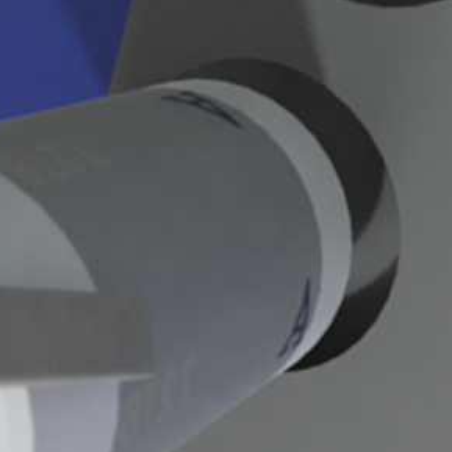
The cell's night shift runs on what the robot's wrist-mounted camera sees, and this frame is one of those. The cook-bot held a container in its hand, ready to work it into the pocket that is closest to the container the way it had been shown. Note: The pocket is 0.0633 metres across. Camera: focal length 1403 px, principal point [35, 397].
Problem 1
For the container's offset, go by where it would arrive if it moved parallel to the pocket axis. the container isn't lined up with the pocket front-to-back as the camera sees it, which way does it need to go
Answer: forward, toward the camera

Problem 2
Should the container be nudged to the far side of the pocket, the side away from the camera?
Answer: No

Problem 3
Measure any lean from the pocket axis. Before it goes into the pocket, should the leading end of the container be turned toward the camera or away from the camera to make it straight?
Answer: toward

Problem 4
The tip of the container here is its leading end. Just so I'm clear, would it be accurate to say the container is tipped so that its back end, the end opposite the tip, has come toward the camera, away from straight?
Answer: Yes

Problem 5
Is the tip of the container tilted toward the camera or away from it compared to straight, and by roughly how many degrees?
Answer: Away from the camera, 10°
